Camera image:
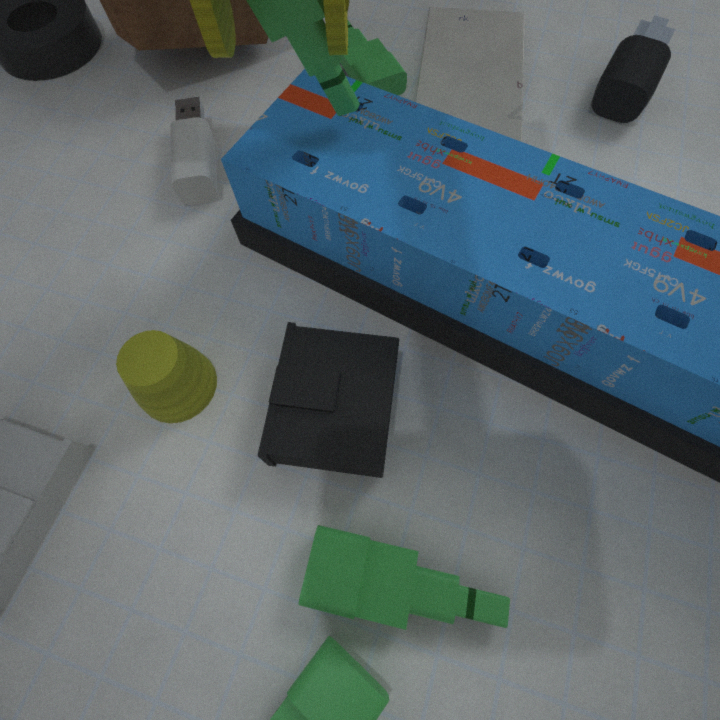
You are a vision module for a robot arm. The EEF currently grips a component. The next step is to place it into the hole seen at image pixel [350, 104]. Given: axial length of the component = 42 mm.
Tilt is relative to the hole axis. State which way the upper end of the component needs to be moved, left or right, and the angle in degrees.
Right, 26 degrees
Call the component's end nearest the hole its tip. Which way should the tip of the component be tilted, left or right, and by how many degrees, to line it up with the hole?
Left, 26 degrees
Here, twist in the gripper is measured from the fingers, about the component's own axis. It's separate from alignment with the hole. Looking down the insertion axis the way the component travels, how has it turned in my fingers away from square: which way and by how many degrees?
Clockwise, 21 degrees
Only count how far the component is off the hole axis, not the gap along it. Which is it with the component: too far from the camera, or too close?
Too close to the camera, 8 mm.
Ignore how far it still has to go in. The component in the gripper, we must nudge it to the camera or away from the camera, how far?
Away from the camera, 8 mm.
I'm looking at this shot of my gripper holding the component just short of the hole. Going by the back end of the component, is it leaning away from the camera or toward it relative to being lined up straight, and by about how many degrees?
Away from the camera, 13°
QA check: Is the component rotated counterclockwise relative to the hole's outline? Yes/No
Yes
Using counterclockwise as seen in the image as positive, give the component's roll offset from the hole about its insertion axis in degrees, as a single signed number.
11
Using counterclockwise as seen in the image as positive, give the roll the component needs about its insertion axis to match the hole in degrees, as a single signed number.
-11
